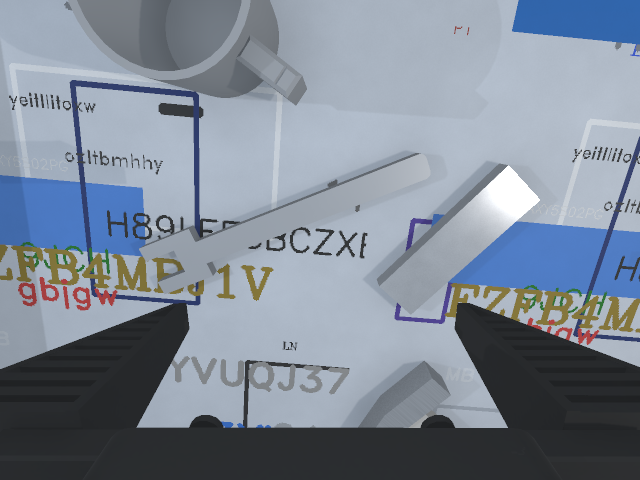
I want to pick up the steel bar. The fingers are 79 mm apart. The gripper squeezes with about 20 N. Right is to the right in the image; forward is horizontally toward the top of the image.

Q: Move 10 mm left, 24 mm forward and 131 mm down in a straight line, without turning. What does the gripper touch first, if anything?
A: Nothing
